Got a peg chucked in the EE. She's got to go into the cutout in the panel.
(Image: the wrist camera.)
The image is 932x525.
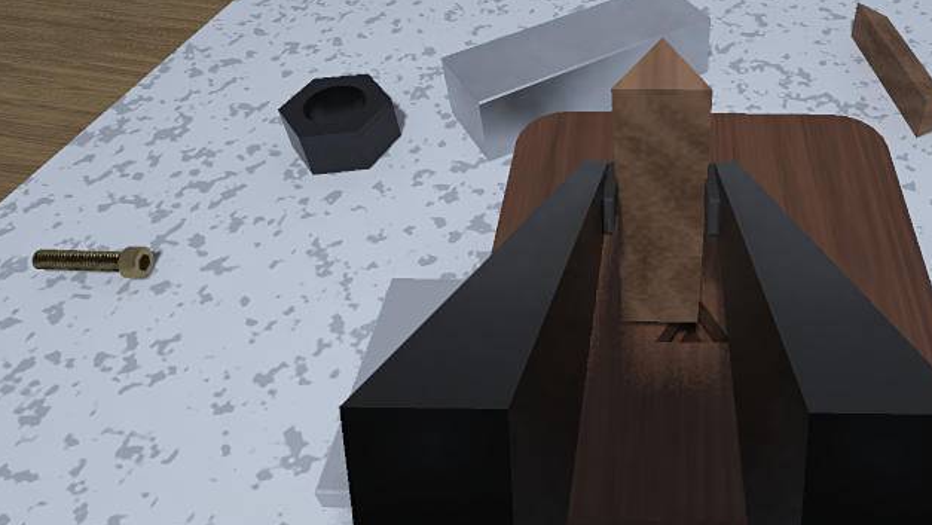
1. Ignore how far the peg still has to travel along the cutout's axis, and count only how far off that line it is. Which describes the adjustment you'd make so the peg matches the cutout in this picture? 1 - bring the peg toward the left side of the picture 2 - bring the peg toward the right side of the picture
2
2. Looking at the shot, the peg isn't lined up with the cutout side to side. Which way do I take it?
Right
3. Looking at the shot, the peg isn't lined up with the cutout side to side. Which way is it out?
Left
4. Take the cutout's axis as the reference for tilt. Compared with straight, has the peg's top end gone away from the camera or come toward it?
Toward
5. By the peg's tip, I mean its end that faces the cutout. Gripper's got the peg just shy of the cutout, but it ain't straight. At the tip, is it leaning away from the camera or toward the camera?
Away
